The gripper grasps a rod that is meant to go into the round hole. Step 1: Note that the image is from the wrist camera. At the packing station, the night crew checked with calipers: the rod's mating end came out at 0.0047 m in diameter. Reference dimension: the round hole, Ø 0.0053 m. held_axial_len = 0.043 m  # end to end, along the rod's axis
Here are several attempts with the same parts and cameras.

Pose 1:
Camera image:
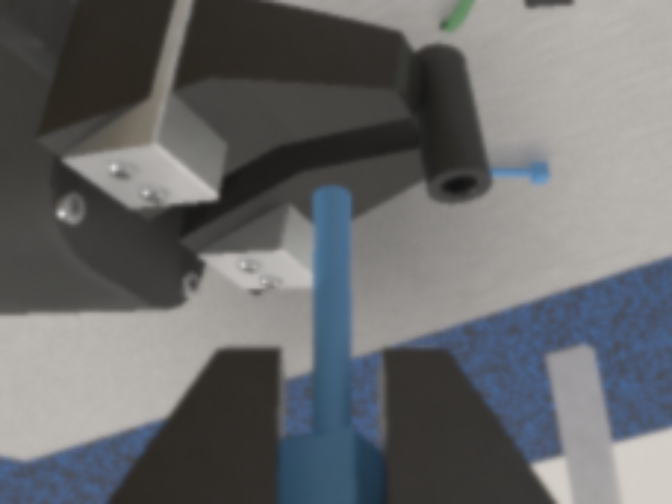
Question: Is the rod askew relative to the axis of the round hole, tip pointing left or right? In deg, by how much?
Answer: Right, 5°
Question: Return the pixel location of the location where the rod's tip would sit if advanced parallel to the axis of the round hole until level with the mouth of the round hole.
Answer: (328, 167)
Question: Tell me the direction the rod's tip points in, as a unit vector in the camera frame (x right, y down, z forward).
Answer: [0.00, -0.91, 0.42]

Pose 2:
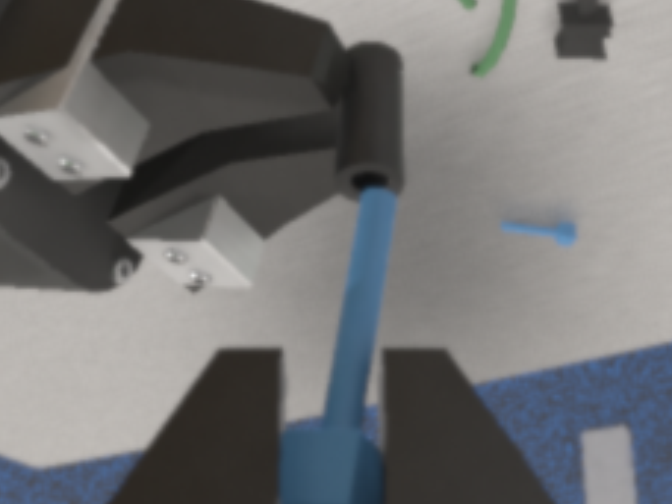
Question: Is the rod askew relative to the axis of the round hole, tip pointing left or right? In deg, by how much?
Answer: Right, 7°
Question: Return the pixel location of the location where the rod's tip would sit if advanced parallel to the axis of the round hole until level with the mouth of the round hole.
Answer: (379, 171)
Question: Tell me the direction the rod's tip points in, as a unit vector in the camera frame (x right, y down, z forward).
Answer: [0.16, -0.89, 0.43]

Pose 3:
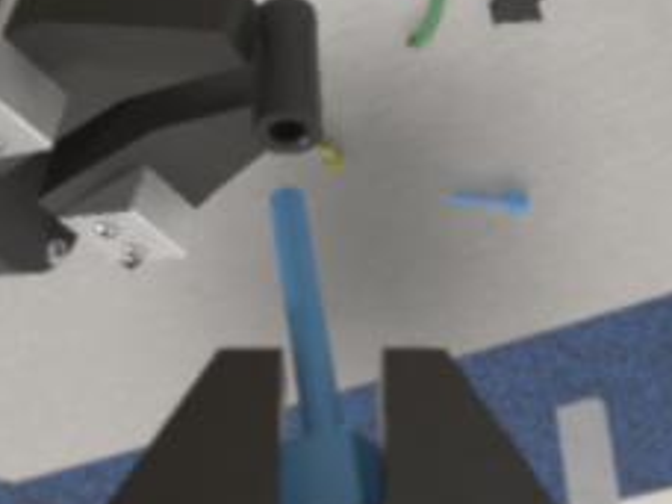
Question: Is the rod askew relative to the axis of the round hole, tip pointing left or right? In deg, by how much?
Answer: Left, 6°
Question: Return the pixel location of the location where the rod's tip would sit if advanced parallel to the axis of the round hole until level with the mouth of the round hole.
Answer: (284, 139)
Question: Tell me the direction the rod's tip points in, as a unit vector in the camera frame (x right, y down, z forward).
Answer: [-0.16, -0.90, 0.41]

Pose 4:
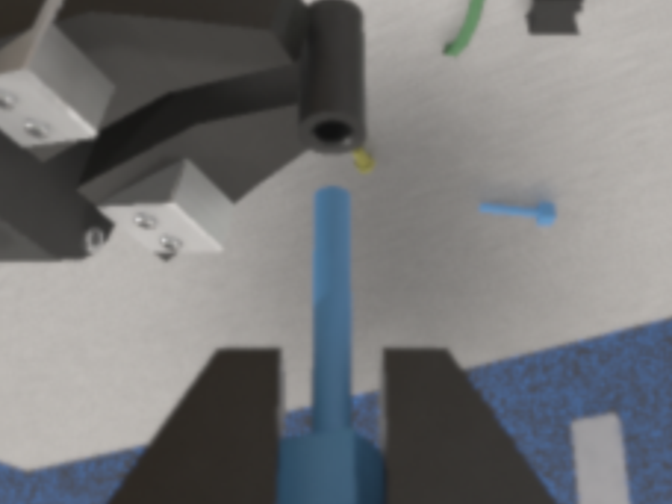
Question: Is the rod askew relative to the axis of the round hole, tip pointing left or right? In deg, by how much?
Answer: 0°
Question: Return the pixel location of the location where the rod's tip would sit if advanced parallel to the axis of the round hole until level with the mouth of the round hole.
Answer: (332, 134)
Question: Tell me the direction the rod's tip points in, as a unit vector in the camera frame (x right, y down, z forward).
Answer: [0.00, -0.91, 0.42]

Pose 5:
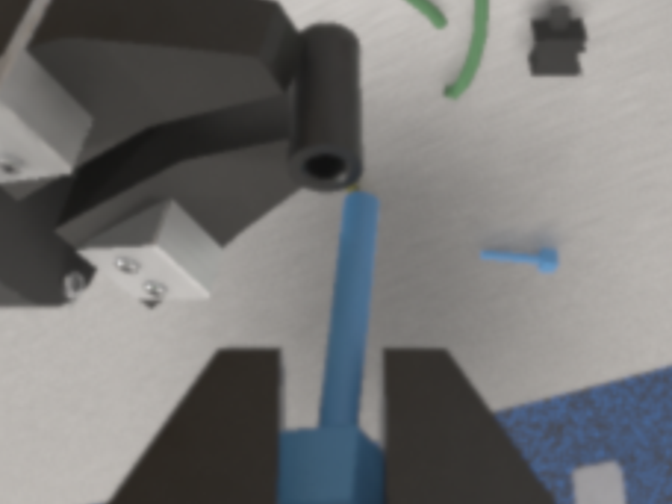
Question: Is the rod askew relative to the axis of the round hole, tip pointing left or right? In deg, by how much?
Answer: Right, 6°
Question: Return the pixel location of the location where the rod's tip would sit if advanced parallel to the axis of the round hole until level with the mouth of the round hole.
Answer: (361, 200)
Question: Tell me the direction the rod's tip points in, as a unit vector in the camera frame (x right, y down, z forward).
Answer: [0.10, -0.88, 0.47]

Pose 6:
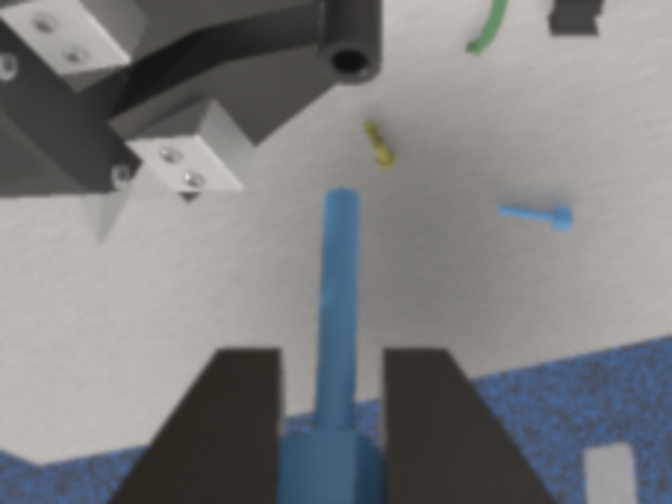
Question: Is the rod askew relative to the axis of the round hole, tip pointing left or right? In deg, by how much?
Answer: Left, 1°
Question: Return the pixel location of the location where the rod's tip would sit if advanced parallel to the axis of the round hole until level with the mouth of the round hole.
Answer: (349, 64)
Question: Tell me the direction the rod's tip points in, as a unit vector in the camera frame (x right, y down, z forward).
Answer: [0.03, -0.90, 0.44]

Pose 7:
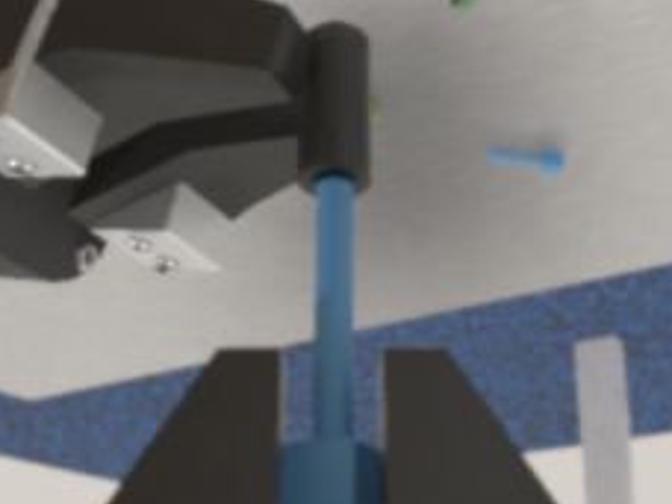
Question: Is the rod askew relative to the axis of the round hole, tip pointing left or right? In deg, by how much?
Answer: 0°
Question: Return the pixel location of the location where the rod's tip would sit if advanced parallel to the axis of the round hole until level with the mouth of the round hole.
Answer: (335, 182)
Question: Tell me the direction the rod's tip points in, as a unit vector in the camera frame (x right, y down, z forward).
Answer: [0.01, -0.94, 0.33]

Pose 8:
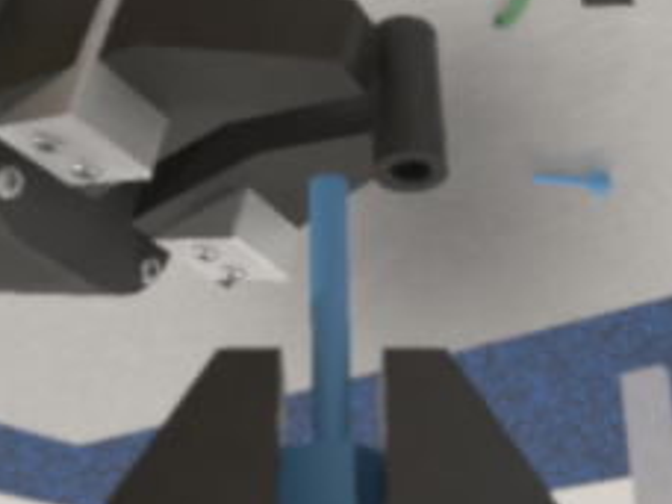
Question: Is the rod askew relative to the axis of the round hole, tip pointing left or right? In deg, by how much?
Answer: 0°
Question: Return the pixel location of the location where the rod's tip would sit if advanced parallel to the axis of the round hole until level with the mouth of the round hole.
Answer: (328, 180)
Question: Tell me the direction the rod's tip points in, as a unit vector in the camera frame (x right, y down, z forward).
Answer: [-0.01, -0.96, 0.28]
